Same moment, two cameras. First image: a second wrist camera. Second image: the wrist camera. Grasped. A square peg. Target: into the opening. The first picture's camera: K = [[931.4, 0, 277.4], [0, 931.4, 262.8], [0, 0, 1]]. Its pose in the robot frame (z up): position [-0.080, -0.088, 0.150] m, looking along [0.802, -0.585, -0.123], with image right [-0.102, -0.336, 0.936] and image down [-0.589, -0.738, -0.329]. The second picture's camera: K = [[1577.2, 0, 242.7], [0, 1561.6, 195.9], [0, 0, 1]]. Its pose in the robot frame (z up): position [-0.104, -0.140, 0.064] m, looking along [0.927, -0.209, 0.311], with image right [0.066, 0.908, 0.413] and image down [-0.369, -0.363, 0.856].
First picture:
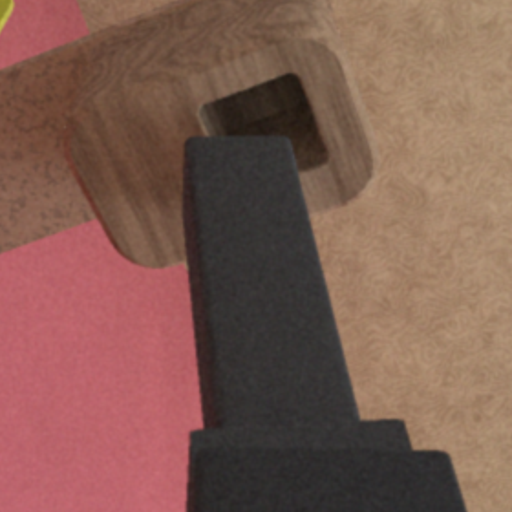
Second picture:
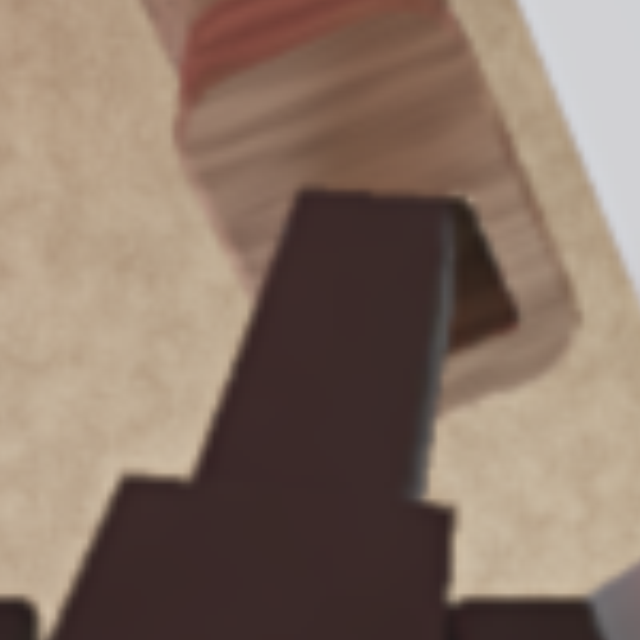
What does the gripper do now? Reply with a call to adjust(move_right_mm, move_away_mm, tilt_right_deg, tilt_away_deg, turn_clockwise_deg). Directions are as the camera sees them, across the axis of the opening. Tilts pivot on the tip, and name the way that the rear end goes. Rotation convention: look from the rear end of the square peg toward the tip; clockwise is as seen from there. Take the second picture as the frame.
adjust(4.7, 6.2, 12, -2, -24)
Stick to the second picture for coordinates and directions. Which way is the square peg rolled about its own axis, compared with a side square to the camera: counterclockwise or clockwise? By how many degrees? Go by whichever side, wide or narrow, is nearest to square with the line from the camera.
10° counterclockwise
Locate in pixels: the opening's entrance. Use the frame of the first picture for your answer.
(264, 135)
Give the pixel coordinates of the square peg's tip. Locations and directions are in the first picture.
(234, 179)
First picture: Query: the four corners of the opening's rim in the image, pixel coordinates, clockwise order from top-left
(195, 108), (296, 70), (330, 162), (234, 196)
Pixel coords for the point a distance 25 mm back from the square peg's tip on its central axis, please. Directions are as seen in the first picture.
(252, 283)
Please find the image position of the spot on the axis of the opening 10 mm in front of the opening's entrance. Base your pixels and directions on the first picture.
(268, 162)
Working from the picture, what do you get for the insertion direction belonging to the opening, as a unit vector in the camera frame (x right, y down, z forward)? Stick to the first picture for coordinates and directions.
[-0.07, -0.53, 0.85]
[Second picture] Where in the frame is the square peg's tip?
(372, 263)
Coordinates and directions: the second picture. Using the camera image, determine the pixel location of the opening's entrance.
(422, 288)
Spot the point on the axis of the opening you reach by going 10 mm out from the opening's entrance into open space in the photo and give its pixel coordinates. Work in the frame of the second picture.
(433, 325)
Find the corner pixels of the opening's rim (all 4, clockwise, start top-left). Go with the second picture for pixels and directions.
(319, 253), (466, 192), (523, 323), (380, 381)
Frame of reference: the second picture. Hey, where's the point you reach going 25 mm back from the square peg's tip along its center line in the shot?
(343, 380)
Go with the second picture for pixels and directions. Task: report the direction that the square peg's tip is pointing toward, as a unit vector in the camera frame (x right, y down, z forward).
[0.18, -0.41, 0.90]
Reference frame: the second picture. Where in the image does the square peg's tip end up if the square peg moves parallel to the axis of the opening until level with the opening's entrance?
(368, 249)
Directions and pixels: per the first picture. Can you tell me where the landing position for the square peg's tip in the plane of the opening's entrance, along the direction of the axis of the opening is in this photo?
(234, 168)
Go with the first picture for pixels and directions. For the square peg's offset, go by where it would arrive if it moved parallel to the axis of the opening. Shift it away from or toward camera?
Toward
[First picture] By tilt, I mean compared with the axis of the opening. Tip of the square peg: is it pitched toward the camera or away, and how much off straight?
Toward, 11°
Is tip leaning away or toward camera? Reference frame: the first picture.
toward
